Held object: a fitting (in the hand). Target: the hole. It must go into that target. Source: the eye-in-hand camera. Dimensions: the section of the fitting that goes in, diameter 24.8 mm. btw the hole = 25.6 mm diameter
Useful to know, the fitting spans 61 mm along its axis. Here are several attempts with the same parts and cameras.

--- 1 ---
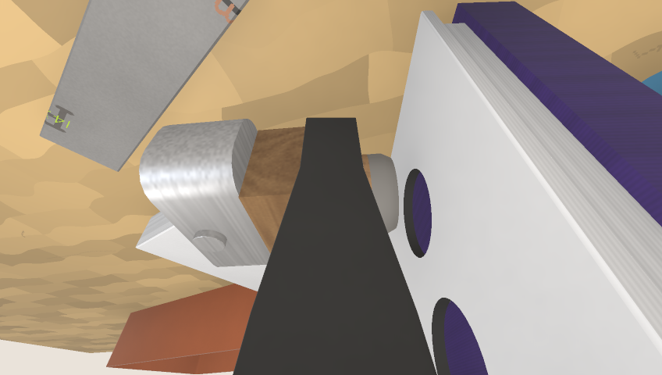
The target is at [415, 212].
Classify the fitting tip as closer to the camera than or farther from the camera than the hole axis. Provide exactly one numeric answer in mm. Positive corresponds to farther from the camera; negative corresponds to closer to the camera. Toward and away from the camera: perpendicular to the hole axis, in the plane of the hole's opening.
4.2
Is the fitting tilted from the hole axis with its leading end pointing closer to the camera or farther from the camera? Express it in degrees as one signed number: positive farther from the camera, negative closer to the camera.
-3
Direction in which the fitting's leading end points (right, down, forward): [1.00, -0.06, -0.06]

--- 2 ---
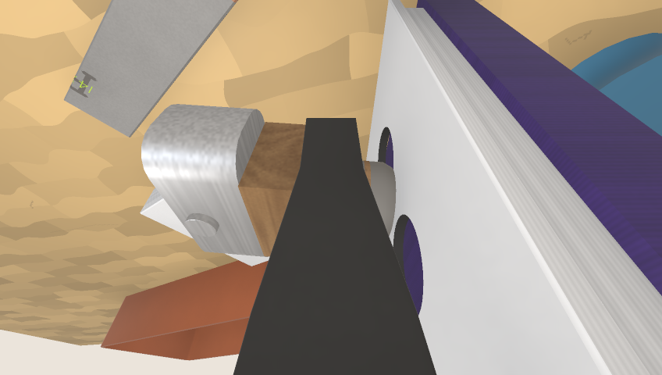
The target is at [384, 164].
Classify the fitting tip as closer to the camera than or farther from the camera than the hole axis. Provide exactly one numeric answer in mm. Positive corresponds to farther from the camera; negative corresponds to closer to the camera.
-10.2
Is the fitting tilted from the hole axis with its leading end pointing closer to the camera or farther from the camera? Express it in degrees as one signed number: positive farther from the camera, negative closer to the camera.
-2
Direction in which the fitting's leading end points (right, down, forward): [1.00, 0.07, -0.04]

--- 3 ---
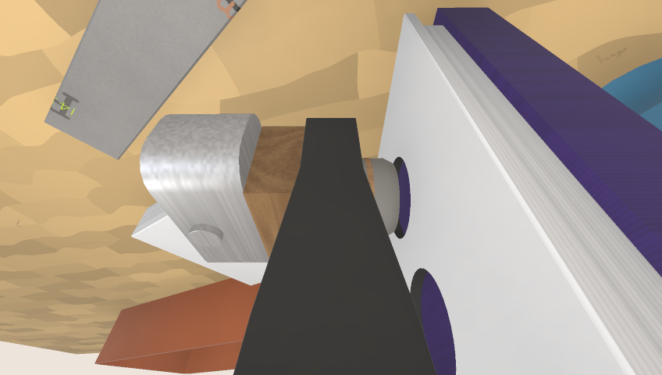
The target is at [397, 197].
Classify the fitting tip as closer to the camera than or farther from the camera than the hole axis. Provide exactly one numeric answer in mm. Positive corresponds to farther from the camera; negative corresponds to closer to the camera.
0.0
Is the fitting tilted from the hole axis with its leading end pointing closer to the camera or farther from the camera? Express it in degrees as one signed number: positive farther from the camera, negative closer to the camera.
0
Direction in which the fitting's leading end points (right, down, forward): [1.00, 0.00, 0.00]

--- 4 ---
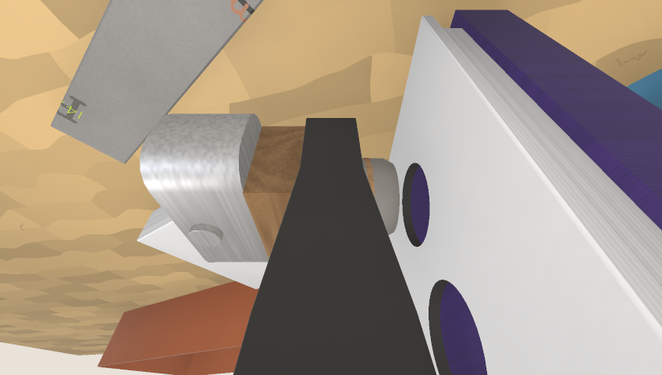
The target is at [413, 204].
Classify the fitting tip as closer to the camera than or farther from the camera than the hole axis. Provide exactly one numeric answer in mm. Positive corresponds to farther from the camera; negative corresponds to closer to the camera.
1.8
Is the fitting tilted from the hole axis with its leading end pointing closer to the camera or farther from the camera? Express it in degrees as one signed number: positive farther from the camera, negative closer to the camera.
0
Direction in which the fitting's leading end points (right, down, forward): [1.00, 0.00, 0.00]

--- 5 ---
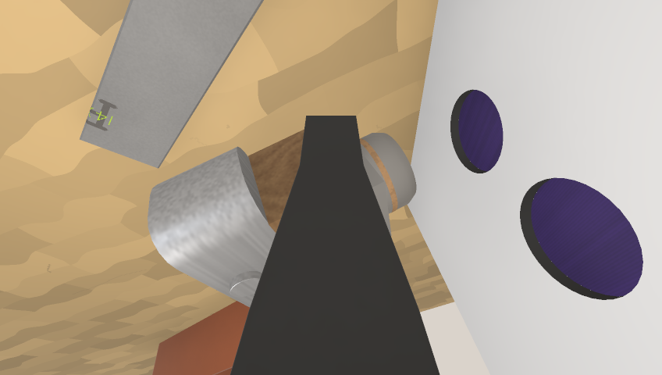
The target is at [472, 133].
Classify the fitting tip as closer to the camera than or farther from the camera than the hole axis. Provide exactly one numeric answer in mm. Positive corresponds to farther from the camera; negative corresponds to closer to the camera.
2.5
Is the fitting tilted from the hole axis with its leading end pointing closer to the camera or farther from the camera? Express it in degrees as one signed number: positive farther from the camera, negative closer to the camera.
3
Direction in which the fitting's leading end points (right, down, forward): [0.89, -0.44, 0.07]

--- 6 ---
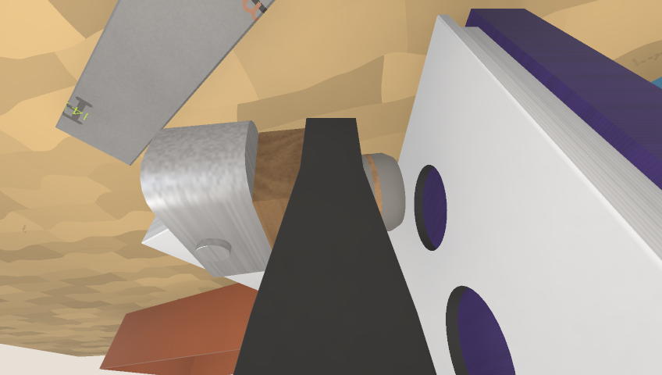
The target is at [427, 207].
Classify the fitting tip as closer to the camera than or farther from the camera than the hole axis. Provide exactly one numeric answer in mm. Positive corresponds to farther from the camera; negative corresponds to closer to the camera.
4.5
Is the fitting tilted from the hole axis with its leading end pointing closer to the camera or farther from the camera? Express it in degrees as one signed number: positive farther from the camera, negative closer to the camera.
3
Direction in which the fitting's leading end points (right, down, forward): [0.99, -0.11, 0.07]
